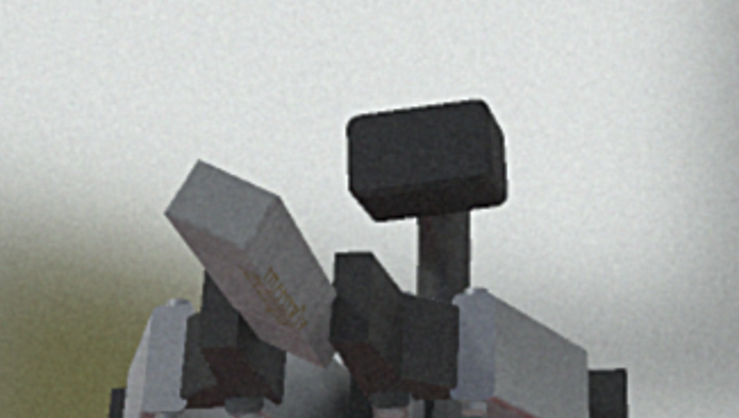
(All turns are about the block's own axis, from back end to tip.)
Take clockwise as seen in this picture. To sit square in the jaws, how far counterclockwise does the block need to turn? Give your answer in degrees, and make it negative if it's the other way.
27
